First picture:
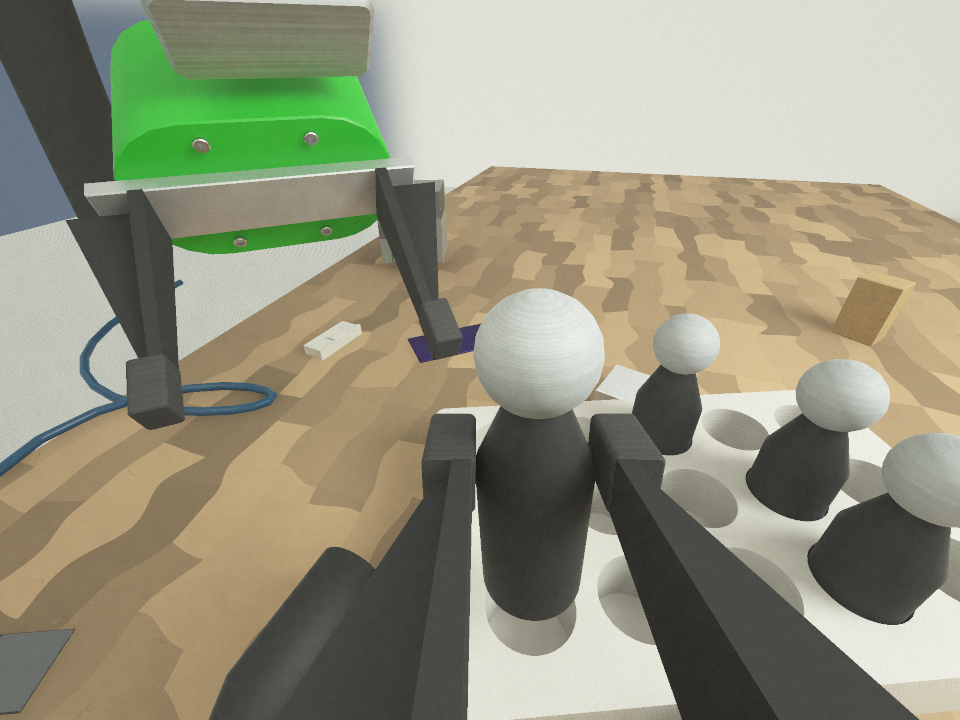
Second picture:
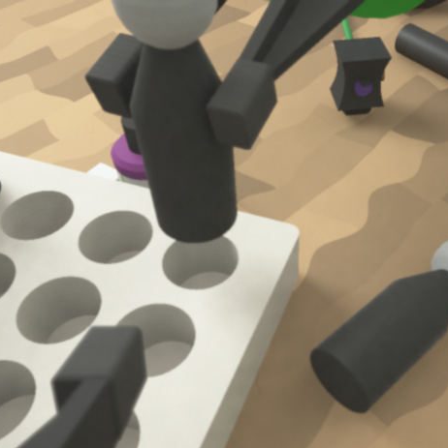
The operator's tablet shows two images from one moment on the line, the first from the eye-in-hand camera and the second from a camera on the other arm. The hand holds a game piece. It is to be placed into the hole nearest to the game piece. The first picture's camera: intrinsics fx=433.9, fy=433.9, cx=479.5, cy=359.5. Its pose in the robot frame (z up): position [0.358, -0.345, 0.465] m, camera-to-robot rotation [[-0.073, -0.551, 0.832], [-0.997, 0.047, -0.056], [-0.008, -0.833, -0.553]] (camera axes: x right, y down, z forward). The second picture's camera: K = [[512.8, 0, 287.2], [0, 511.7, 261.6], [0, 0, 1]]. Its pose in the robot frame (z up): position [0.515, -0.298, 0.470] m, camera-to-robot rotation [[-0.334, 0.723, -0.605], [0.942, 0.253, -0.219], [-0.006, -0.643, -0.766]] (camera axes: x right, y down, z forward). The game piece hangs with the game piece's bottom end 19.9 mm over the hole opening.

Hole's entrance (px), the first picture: (530, 605)
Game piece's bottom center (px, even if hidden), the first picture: (531, 571)
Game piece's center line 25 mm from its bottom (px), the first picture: (533, 507)
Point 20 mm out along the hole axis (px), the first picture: (534, 564)
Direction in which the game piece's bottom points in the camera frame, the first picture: [0.05, 0.83, 0.55]
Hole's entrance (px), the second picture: (200, 259)
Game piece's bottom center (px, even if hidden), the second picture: (197, 214)
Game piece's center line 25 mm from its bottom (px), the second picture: (187, 149)
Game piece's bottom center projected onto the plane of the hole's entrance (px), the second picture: (205, 256)
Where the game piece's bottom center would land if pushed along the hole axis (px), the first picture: (527, 611)
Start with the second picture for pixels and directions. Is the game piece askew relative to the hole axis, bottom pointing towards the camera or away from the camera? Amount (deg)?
1 degree away
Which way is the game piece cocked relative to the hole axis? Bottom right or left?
Left
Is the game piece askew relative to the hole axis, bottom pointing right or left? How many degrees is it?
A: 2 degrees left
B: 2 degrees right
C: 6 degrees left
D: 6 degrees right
A
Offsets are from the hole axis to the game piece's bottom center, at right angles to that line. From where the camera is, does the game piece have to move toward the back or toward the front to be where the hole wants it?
front
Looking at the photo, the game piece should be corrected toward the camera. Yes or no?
Yes
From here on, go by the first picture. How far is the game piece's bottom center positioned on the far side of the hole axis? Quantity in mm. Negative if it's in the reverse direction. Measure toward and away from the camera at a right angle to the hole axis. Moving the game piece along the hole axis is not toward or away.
-1.9
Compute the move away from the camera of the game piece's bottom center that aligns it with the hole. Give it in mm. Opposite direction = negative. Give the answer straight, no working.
+1.9
